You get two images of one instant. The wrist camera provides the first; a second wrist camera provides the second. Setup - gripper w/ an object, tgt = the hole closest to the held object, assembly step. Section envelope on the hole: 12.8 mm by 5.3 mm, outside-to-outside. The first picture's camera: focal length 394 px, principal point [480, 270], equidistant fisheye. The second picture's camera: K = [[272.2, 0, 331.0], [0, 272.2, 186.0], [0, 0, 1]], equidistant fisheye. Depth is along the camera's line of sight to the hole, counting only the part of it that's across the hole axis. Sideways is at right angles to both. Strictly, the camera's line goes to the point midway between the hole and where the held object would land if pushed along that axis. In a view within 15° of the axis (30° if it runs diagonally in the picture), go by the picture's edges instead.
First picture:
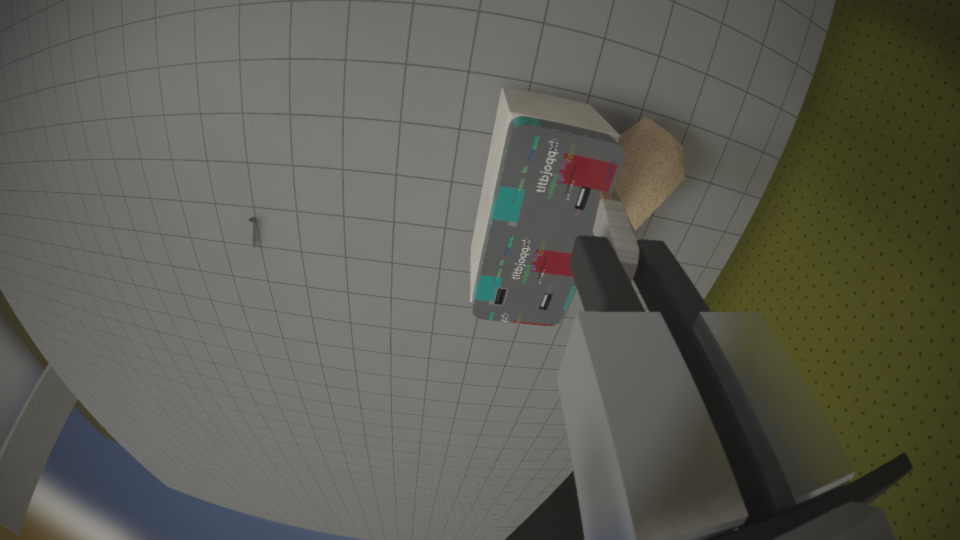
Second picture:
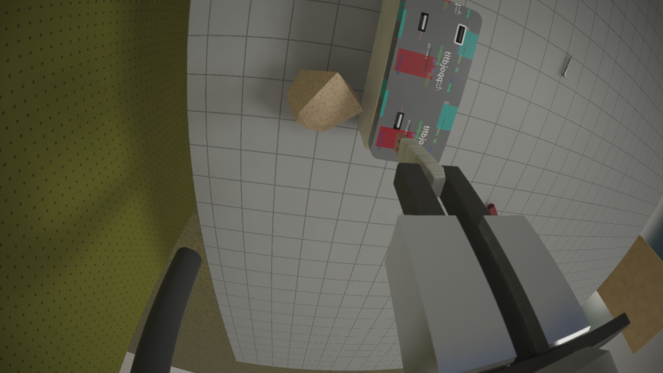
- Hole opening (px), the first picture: [582, 198]
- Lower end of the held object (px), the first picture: [603, 203]
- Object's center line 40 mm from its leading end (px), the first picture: [618, 254]
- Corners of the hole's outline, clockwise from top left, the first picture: [581, 186], [591, 187], [583, 210], [574, 208]
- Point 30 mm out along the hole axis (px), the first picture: [598, 231]
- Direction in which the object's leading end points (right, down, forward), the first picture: [0.12, -0.60, 0.79]
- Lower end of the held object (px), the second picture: [398, 141]
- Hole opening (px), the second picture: [398, 121]
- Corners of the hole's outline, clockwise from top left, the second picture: [397, 111], [404, 113], [399, 130], [392, 128]
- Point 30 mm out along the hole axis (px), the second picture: [411, 137]
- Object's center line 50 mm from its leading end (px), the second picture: [434, 184]
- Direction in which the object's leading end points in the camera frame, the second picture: [-0.16, -0.55, 0.82]
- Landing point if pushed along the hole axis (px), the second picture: [391, 131]
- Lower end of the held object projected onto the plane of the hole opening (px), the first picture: [593, 185]
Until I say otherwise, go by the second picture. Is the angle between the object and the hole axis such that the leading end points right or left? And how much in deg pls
Left, 8°
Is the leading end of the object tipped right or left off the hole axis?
Left
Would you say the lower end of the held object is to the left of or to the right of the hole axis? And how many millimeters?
Left, 4.1 mm
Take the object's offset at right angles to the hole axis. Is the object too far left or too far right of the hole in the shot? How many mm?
Left, 4.1 mm
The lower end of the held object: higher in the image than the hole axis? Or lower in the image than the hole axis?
Lower
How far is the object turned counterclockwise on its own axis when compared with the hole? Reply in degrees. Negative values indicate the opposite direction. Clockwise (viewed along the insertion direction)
6
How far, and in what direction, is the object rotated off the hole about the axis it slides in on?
6 degrees counterclockwise
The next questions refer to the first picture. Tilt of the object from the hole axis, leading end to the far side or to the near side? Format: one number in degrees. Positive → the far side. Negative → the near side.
5
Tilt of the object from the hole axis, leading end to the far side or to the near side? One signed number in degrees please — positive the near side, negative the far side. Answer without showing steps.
-5
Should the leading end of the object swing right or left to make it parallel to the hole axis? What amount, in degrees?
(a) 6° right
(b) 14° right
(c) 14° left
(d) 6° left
d
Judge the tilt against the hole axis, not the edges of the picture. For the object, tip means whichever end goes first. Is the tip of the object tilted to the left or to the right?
The tip is tilted to the right.
